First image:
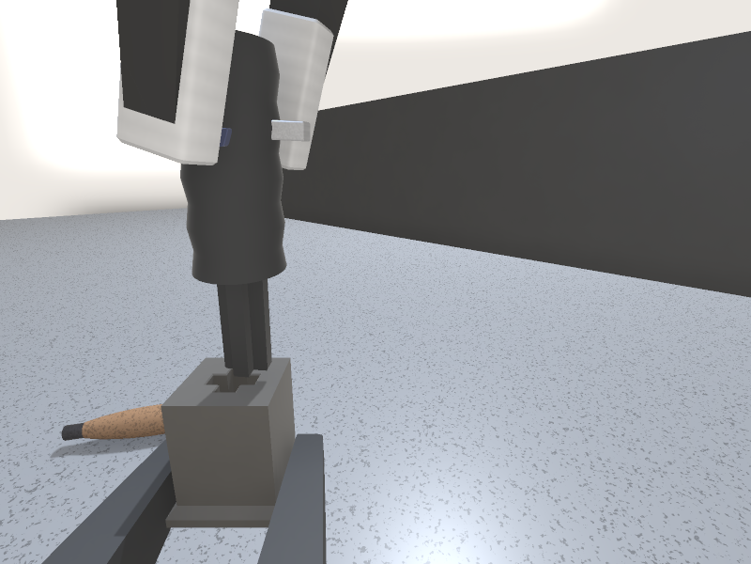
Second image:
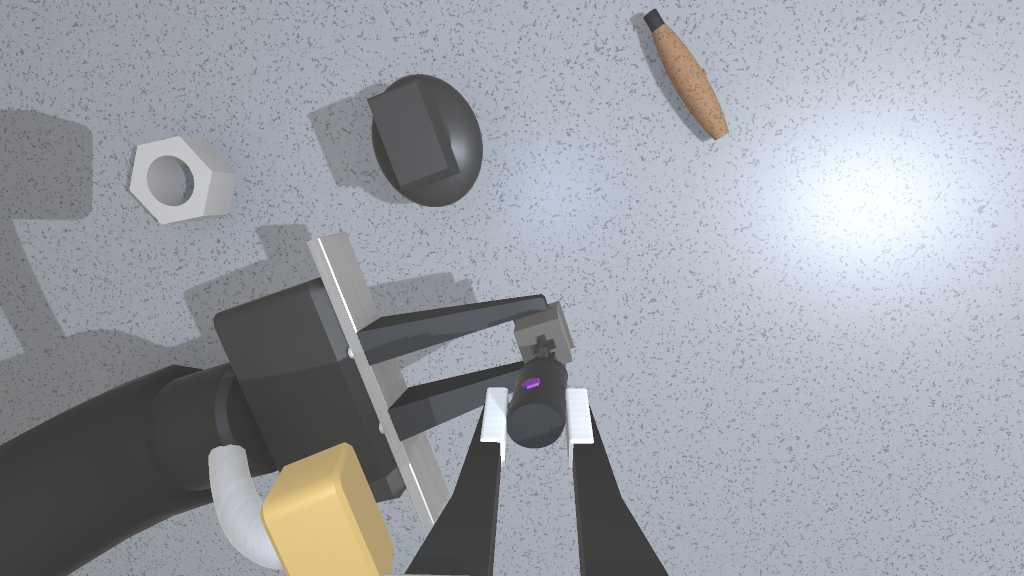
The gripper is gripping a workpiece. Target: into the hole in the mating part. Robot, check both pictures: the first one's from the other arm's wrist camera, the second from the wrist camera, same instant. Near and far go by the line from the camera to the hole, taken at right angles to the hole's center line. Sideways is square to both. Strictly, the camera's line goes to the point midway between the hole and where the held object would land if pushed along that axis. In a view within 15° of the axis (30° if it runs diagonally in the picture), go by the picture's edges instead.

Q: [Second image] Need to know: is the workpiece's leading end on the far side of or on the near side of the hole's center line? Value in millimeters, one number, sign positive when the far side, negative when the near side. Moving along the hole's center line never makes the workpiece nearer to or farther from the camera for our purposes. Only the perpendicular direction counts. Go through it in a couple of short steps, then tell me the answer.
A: The second image: tip at (545, 357), hole at (543, 347)
The first image: tip at (249, 365), hole at (233, 379)
Let g be the gap along the axis, d the offset away from the second image's camera, and s the offset to the right in the second image
s ≈ 1.0 mm
In the second image it looks 3.5 mm out along the axis: 0.29 g + 0.96 d - 0.01 s = 3.5
In the first image it looks 1.8 mm out along the axis: 0.89 g - 0.3 d + 0.35 s = 1.8
Solving: g = 2.6 mm, d = 2.9 mm
Answer: 2.9
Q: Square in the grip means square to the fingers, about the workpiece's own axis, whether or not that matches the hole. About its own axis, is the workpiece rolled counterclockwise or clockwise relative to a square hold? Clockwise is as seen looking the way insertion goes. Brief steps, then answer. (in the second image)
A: Across its tip, its midline runs from (535, 359) to (556, 354)
Square in the fingers, that would run from (535, 356) to (556, 357)
So it's rolled about 16° counterclockwise
Answer: counterclockwise
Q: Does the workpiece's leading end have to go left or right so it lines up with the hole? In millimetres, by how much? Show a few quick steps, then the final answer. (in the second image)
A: Tip at (545, 357), hole at (543, 347)
Gap along the axis ≈ 2.6 mm
Pushed straight in, it lands at (545, 354)
Its miss has a component of 2.9 px right
Scale that way ≈ 2.76 px/mm
Offset = 2.9 / 2.76 = 1.1 mm
Answer: 1.1 mm left
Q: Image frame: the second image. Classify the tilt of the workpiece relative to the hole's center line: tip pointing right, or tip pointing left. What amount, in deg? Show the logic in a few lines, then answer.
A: Tip at (545, 357)
50 mm back along its center line: (534, 425)
If it were straight, that would be at (546, 415)
The difference has a component of 11.2 px left
At about 3.78 px/mm, that's 11.2 / 3.78 = 3.0 mm
Its back end leans asin(3.0 / 50) = 3° that way, so its tip points right
Answer: 3° right
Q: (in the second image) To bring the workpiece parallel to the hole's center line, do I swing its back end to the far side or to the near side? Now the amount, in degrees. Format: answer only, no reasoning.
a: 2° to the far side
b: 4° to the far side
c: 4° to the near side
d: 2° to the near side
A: c
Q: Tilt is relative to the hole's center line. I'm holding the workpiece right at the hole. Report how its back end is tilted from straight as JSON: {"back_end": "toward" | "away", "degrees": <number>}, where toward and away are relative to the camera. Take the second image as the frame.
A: {"back_end": "away", "degrees": 4}
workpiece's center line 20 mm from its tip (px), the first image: (240, 257)
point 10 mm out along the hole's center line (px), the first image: (227, 327)
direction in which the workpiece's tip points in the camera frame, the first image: [-0.04, 0.94, 0.34]
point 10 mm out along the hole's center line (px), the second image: (542, 355)
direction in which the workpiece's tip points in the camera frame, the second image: [0.12, -0.25, 0.96]
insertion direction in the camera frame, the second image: [0.06, -0.18, 0.98]
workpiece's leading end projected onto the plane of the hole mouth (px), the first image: (250, 379)
